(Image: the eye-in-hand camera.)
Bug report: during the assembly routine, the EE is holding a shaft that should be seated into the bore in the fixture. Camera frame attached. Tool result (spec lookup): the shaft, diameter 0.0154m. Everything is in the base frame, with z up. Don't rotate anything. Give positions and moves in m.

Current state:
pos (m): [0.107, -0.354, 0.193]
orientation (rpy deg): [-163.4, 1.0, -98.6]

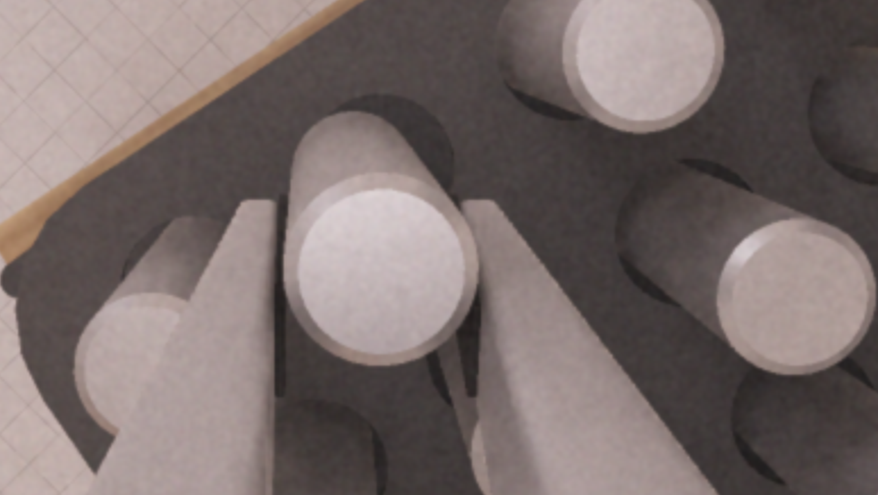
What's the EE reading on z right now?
0.193 m
